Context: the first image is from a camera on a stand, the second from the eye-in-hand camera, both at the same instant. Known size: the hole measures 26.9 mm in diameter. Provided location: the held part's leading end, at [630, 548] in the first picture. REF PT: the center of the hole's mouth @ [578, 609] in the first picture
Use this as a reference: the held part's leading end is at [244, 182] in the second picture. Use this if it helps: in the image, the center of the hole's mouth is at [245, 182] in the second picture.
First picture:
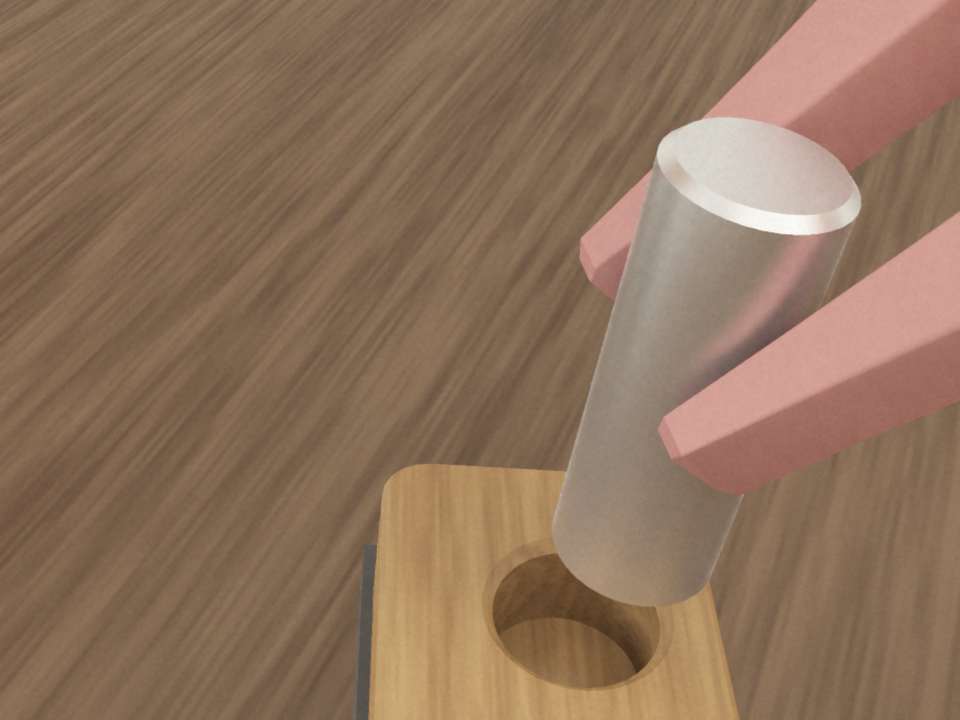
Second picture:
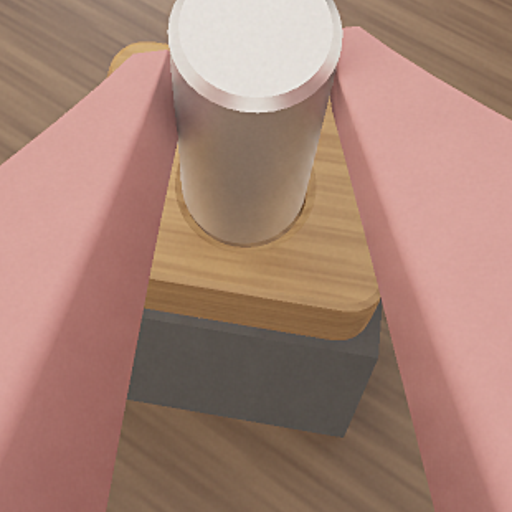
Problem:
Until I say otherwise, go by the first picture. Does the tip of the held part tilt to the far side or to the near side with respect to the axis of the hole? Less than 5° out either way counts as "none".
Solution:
none
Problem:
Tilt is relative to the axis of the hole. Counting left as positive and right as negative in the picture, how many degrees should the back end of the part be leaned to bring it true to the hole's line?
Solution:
2.5°
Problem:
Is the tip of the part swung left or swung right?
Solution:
It's swung left.
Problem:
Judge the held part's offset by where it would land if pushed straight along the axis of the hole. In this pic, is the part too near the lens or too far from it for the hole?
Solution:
Too far
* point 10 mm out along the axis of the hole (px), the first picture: [588, 567]
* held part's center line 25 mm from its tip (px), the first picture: [672, 427]
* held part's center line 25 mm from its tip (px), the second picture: [247, 137]
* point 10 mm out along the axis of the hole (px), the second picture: [247, 164]
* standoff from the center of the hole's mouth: 14.5 mm
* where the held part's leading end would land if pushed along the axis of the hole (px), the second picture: [242, 208]
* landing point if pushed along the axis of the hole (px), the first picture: [613, 610]
